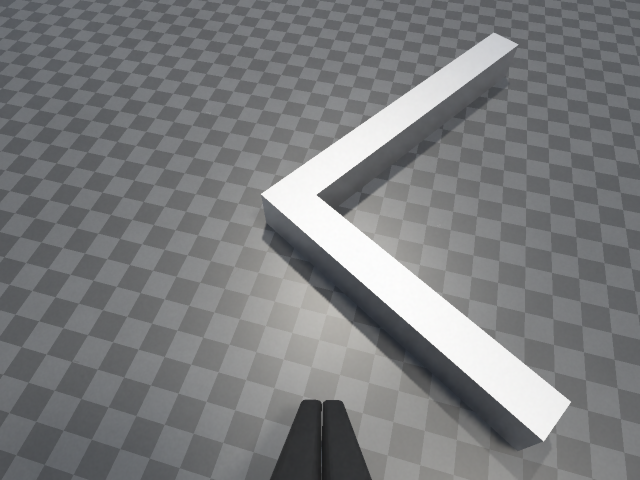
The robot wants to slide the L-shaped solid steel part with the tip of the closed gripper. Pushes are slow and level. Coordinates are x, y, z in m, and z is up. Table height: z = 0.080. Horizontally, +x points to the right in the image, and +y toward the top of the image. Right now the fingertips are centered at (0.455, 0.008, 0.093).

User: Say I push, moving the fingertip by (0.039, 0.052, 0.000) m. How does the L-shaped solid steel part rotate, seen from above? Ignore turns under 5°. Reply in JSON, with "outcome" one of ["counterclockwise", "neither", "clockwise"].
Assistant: {"outcome": "counterclockwise"}

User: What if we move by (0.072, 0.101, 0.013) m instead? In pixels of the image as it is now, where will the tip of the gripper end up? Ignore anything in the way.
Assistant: (505, 134)
